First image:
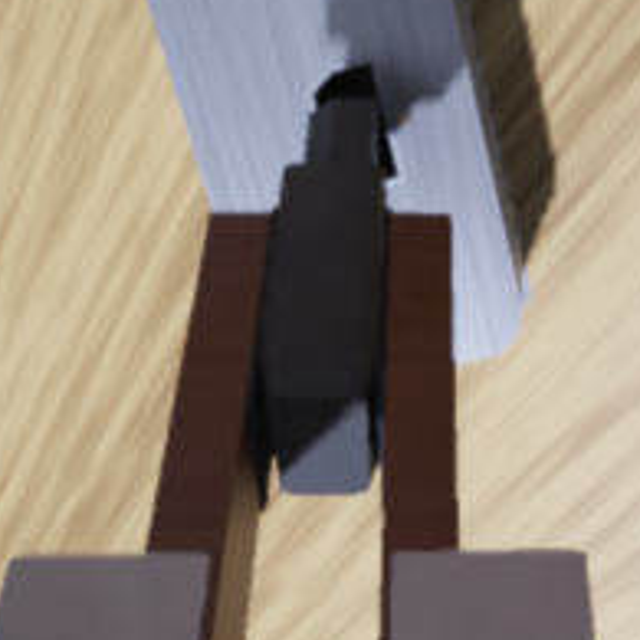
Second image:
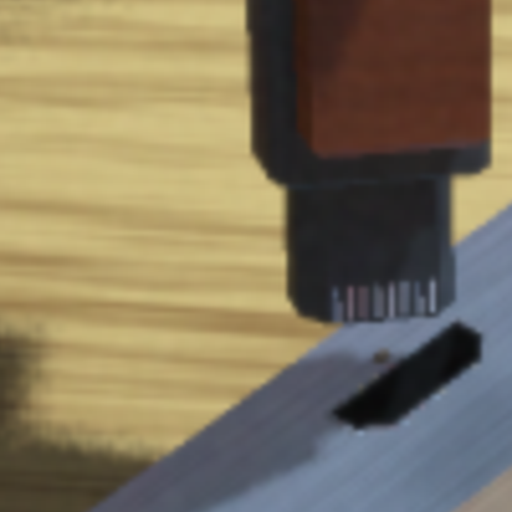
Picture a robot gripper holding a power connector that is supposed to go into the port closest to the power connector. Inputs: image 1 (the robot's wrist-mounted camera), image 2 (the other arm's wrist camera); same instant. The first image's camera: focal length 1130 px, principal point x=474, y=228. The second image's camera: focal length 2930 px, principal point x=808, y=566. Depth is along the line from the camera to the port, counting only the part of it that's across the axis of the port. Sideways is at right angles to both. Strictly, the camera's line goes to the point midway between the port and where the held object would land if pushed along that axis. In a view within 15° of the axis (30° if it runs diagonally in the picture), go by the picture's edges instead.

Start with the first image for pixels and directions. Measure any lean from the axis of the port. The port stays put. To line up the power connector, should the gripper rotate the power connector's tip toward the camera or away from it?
Rotate the tip 21° away from the camera.

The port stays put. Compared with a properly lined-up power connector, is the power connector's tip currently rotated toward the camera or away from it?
The tip is rotated 21° toward the camera.

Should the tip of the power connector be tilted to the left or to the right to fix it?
The tip should be tilted to the right.

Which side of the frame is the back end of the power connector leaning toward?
Right

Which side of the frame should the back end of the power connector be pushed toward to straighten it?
Left

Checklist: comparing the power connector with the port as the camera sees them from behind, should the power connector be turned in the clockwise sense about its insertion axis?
No

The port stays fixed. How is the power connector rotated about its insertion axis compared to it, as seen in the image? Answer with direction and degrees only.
clockwise 15 degrees

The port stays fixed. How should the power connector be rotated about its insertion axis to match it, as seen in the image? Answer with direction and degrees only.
counterclockwise 15 degrees
